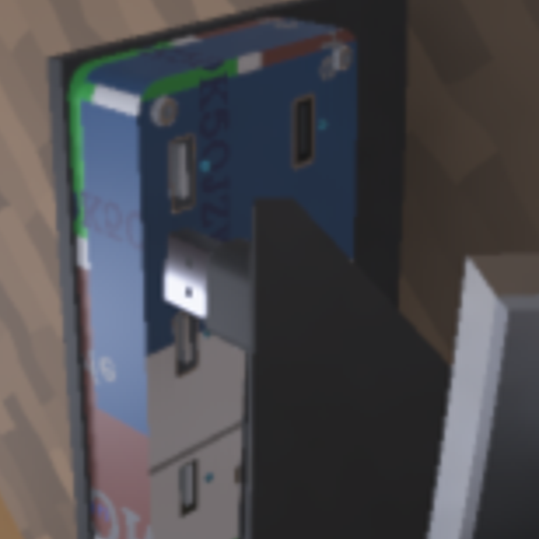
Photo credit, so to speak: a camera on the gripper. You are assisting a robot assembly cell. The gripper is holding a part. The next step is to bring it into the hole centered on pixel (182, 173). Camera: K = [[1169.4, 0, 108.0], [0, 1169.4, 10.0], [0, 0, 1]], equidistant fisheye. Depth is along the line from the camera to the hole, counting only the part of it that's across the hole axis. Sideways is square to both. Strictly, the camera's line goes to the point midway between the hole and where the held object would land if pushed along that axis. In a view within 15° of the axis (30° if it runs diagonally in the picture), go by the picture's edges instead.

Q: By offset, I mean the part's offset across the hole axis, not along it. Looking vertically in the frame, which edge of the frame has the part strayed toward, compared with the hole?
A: The bottom edge
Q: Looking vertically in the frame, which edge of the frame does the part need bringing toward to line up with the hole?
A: The top edge
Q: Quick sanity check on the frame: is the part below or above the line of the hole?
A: Below
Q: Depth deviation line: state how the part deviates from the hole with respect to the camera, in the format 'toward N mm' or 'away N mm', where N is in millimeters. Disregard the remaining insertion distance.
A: toward 2.1 mm
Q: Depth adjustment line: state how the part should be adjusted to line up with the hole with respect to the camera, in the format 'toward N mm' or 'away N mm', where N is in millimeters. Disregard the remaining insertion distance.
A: away 2.1 mm
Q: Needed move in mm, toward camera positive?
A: -2.1 mm
